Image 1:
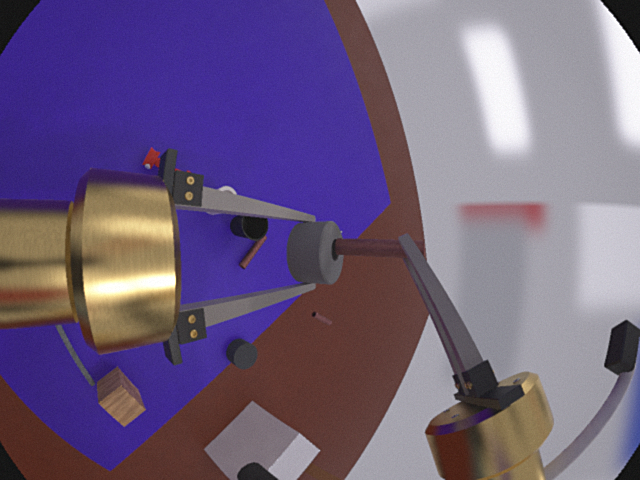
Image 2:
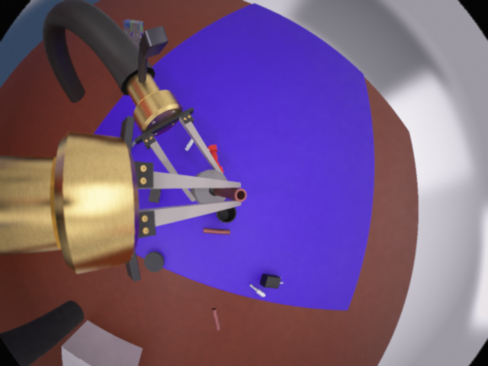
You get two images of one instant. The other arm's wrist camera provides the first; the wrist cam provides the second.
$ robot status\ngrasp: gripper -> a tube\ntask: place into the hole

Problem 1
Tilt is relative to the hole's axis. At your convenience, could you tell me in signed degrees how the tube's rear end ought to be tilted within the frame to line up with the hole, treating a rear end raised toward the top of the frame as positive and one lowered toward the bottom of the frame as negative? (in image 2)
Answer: +3°
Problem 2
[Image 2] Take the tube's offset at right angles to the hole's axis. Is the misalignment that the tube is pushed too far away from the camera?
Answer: Yes
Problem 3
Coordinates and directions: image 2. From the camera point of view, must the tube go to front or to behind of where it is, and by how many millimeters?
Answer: To front, 4.8 mm
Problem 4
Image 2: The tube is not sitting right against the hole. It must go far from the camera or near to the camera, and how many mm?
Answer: Near to the camera, by 4.8 mm.
